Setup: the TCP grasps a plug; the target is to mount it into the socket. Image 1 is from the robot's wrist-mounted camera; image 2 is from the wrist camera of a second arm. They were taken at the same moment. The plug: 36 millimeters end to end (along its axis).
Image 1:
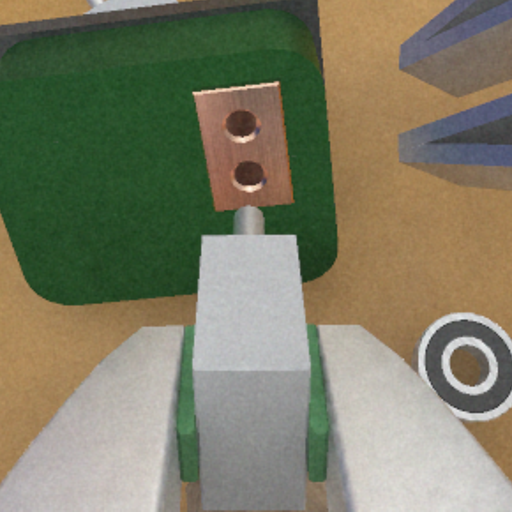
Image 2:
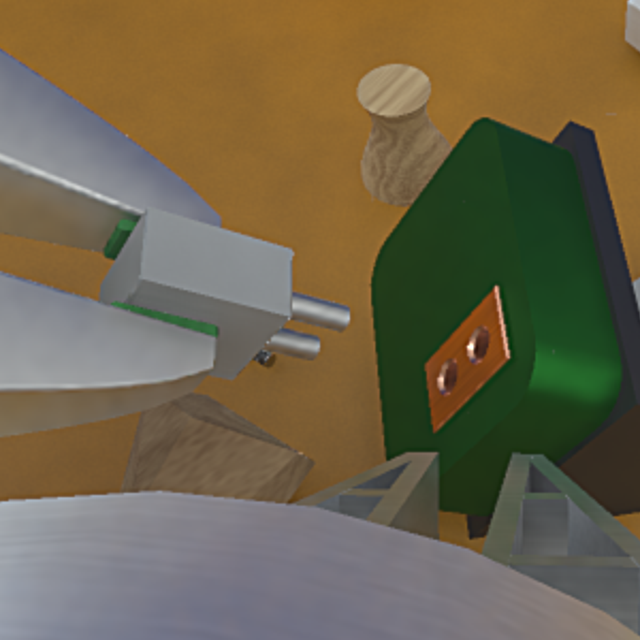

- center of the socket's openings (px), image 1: (245, 151)
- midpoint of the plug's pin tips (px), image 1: (249, 247)
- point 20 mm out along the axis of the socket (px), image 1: (246, 215)
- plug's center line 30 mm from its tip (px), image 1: (251, 404)
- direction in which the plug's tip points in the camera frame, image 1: [0.01, -0.44, 0.90]
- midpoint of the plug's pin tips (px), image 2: (328, 334)
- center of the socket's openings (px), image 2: (463, 361)
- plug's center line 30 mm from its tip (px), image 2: (155, 290)
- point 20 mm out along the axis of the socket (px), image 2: (368, 339)
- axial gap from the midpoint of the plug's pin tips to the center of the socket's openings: 27.5 mm
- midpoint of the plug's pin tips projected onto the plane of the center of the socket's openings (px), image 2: (461, 364)
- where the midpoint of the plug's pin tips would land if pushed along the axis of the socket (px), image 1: (247, 154)

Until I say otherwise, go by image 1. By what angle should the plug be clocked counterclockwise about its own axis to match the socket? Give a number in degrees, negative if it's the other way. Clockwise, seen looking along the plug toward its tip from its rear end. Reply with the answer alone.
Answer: 6.4

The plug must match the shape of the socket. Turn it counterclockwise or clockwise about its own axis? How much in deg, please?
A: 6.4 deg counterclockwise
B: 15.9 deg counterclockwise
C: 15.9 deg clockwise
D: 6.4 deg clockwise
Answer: A

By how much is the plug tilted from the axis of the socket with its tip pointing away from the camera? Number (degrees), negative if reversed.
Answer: 1.9

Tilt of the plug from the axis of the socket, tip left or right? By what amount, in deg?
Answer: right, 0.3 deg

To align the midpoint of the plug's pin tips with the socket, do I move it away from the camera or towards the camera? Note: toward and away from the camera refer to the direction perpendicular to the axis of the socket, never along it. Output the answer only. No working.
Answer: towards

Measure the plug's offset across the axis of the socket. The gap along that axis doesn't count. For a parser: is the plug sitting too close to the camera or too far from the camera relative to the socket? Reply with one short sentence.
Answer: It is too far from the camera.
